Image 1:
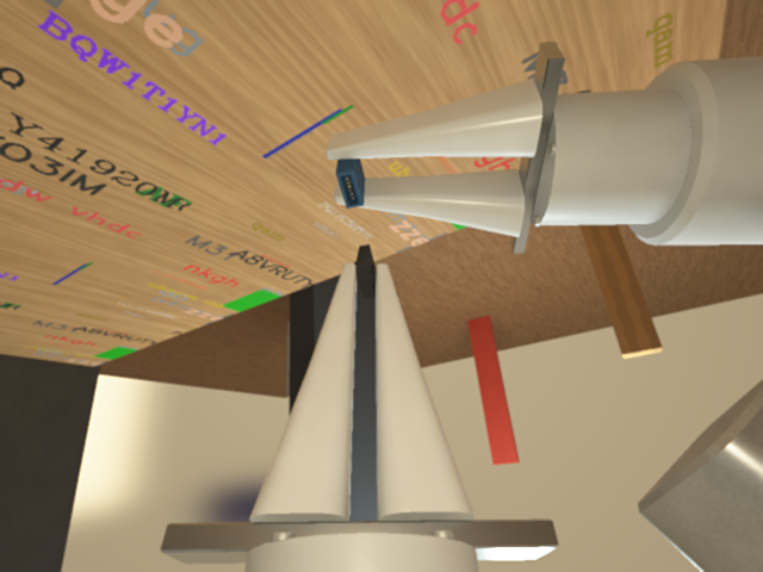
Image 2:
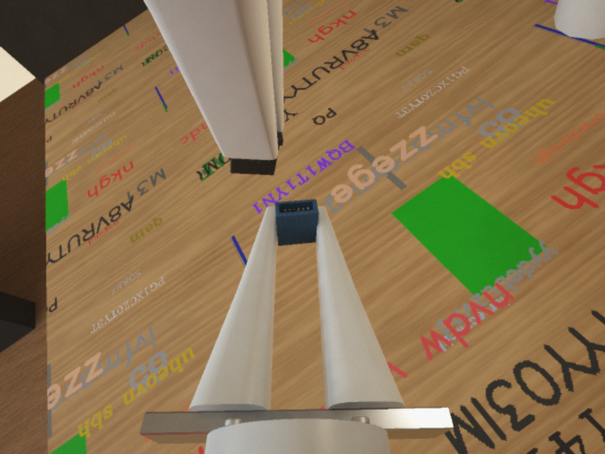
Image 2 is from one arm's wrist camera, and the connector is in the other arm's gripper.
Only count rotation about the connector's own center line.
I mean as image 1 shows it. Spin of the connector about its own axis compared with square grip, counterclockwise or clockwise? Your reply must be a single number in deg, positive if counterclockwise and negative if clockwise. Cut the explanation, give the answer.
14
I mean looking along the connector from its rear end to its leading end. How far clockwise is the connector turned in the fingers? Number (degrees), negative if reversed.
-14
